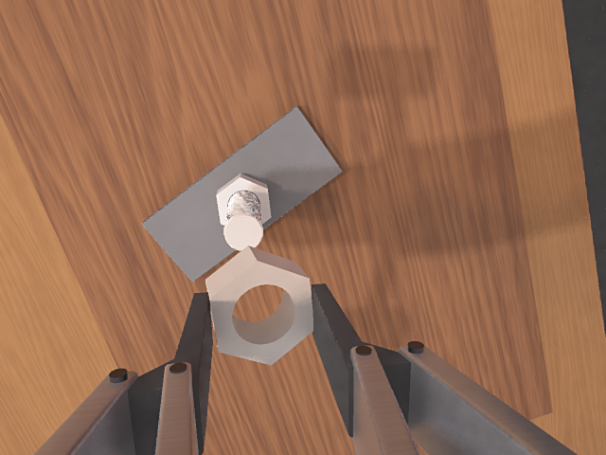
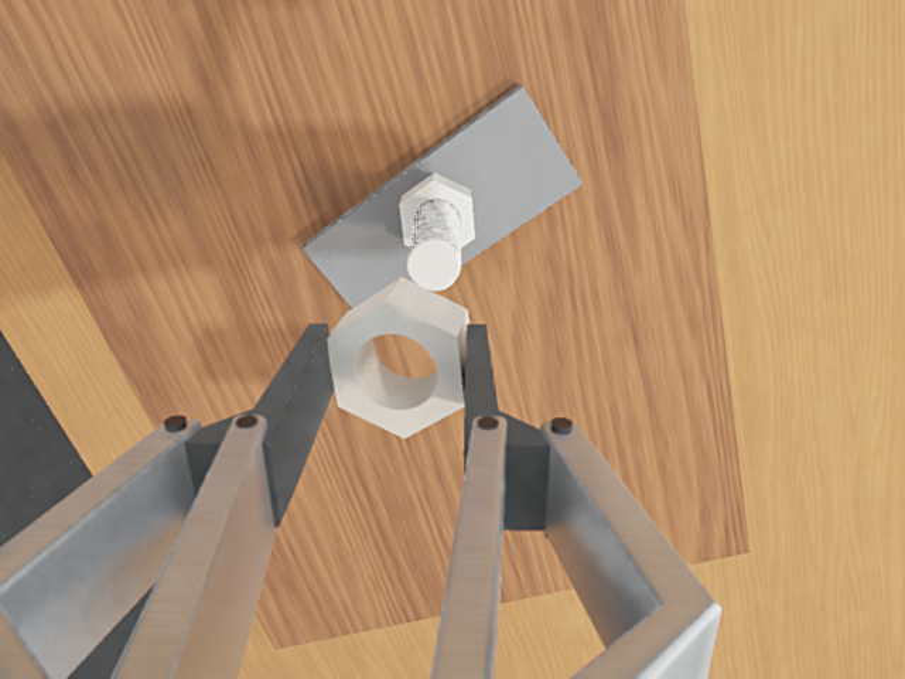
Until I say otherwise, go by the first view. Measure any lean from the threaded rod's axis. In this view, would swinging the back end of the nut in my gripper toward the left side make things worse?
No
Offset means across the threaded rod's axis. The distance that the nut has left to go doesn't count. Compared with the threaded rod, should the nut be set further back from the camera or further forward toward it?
Further forward
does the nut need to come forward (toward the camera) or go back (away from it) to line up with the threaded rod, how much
forward, 3.4 mm
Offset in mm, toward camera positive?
-3.4 mm
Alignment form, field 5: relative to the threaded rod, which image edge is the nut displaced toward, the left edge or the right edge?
Right edge
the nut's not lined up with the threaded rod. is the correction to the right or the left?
to the left
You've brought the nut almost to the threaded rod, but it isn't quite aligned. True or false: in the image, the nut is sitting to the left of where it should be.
False
